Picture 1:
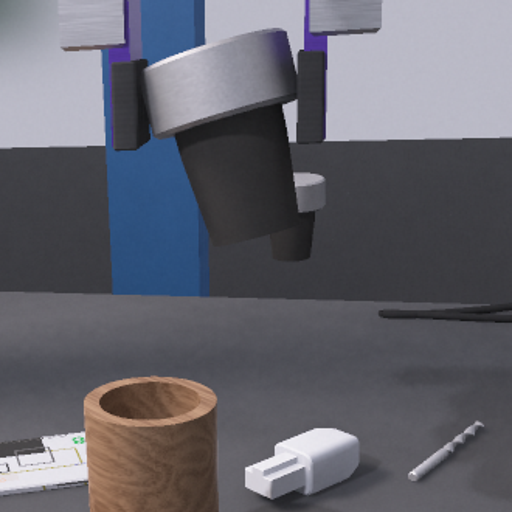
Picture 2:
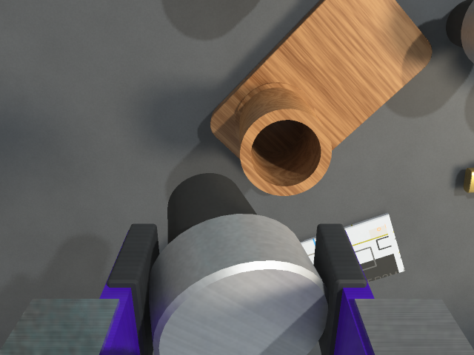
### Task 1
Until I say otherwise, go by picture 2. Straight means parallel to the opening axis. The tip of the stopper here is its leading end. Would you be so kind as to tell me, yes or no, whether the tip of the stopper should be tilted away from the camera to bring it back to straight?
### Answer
Yes
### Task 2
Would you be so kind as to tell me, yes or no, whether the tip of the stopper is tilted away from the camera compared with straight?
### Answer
No
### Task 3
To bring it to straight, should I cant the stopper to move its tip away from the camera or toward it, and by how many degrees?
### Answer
Tip away from the camera, 10.9°
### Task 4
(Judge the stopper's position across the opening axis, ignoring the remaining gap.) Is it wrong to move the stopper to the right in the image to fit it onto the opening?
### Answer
No
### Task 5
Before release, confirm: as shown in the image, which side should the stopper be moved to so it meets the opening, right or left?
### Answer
Right
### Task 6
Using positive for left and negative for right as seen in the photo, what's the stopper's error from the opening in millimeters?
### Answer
+27 mm
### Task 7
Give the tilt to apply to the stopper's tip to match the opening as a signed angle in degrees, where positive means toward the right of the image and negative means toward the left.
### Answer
+13.1°
